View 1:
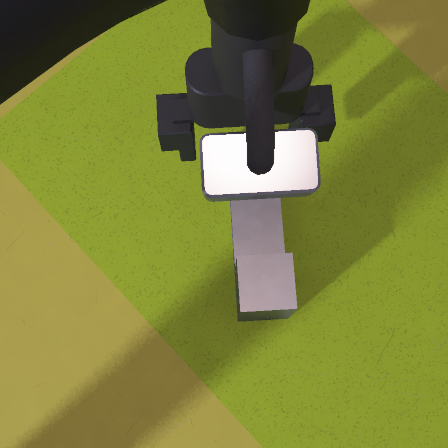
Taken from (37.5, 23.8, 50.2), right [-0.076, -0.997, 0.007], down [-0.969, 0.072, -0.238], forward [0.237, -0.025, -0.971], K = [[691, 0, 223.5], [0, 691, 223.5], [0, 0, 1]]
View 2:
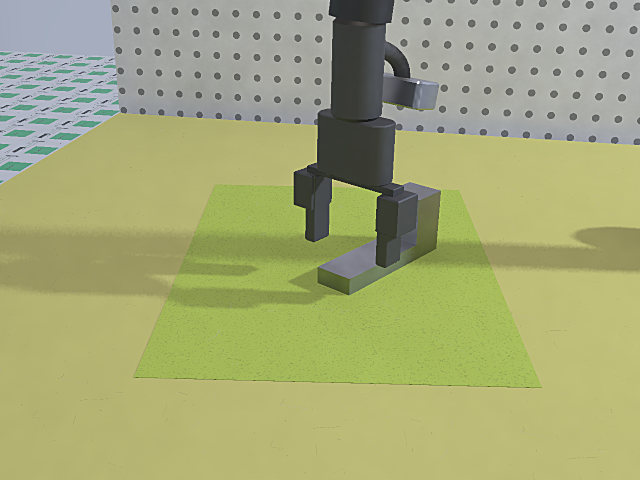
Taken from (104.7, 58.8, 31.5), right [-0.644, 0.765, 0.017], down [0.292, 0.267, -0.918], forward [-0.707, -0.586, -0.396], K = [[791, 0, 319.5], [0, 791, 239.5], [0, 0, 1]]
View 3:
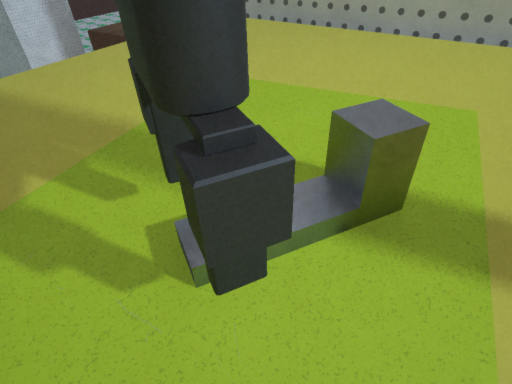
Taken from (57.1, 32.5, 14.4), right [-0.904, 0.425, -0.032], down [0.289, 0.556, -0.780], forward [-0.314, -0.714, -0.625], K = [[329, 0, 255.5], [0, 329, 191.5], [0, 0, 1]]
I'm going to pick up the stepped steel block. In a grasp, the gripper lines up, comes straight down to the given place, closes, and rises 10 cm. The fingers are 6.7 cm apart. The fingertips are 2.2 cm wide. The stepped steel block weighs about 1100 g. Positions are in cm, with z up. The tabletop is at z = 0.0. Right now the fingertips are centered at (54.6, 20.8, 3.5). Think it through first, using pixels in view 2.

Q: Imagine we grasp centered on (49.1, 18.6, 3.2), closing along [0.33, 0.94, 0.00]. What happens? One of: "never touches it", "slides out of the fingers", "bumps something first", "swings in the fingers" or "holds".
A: Open fingertips: (348, 217) and (388, 241)
Their height above the table: 3.2 cm
Way in: clear.
Between the pads: nothing. They close 1.6 cm short of it.
Answer: never touches it
